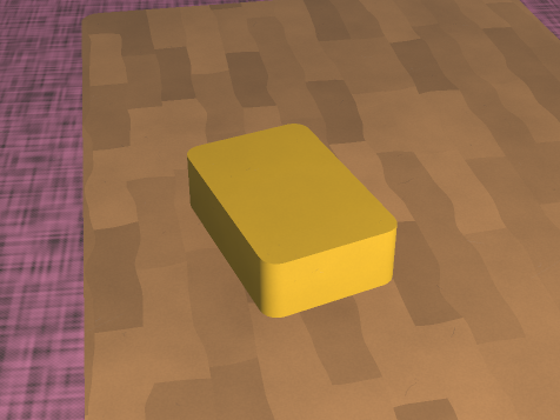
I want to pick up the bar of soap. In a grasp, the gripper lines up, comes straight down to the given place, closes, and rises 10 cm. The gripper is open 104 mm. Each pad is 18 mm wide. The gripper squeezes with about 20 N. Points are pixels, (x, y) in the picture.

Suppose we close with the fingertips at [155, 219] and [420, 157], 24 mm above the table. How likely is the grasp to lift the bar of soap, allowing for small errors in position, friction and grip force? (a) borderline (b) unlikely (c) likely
a
